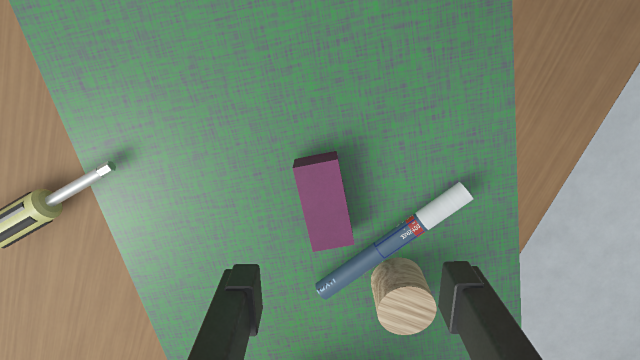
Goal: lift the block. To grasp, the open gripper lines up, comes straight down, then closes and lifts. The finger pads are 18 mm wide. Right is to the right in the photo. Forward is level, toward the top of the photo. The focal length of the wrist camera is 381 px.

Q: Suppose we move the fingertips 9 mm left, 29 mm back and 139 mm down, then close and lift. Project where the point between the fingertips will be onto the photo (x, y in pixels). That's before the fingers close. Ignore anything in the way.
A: [322, 204]

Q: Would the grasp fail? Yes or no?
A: No

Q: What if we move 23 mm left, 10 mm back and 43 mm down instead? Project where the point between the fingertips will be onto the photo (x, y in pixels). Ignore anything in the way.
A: [295, 250]

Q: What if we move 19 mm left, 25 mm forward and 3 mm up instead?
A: [296, 229]
